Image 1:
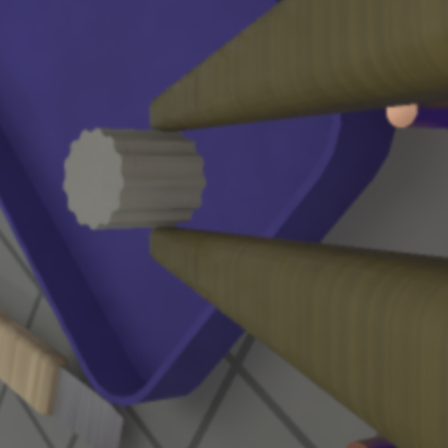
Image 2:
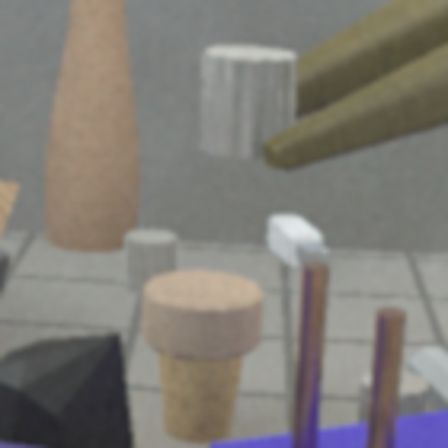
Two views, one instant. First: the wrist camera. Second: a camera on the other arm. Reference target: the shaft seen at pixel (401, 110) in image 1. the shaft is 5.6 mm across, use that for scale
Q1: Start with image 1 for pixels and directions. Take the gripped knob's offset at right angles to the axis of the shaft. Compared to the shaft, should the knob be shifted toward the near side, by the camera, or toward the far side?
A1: Toward the near side, 24.8 mm.
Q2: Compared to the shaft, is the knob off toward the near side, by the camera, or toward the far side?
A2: Toward the far side, 24.8 mm.
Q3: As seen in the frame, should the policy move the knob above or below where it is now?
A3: Above
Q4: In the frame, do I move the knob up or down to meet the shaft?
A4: up
